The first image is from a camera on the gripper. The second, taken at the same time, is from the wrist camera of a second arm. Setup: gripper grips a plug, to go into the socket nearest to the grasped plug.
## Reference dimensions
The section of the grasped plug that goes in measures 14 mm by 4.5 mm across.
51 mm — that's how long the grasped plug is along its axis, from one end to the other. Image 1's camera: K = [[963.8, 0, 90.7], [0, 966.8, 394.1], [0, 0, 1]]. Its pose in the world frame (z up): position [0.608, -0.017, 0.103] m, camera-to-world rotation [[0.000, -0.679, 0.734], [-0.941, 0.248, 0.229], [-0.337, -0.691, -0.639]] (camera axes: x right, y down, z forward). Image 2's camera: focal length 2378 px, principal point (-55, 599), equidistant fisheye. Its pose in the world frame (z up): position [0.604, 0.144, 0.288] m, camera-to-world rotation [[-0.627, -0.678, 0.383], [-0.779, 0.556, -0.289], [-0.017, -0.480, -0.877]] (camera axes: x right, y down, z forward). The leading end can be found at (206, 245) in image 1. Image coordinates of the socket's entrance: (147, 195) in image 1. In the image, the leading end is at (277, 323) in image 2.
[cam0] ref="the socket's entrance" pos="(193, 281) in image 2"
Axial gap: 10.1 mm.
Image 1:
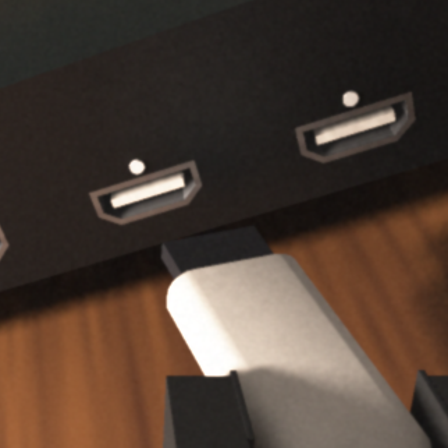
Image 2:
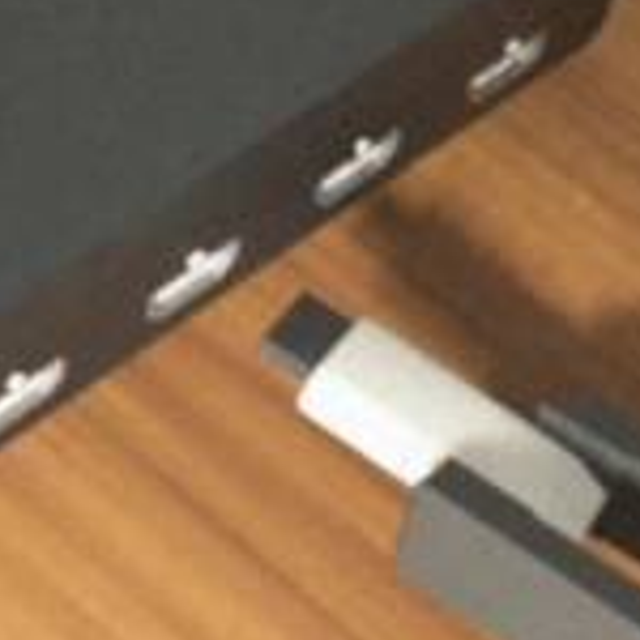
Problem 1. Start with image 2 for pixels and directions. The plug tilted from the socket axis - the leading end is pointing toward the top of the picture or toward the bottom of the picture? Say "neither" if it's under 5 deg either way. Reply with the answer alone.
Down
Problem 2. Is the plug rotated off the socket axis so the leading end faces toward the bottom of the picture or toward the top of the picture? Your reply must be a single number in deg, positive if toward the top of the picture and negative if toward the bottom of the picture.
-9
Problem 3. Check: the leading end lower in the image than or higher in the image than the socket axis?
Higher
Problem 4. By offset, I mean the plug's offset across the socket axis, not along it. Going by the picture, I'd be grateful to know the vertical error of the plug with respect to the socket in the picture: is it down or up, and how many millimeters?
Up, 3.8 mm
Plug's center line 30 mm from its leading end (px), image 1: (297, 385)
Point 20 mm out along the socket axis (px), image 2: (293, 376)
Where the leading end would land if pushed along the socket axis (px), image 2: (227, 276)
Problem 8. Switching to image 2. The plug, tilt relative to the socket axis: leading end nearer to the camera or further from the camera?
Nearer
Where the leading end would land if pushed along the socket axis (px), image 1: (200, 208)
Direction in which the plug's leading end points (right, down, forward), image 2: [-0.81, -0.57, 0.17]
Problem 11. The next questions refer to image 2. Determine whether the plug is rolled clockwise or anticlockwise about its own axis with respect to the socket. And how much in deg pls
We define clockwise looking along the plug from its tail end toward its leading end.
Clockwise, 20 deg
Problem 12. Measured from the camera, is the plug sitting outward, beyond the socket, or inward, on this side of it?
Outward
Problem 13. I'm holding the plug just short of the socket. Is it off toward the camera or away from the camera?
It's off away from the camera.
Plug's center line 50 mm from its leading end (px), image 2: (580, 529)
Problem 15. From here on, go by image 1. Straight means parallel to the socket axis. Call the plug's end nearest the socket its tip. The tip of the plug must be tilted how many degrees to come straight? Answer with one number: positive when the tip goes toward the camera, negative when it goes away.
-5°
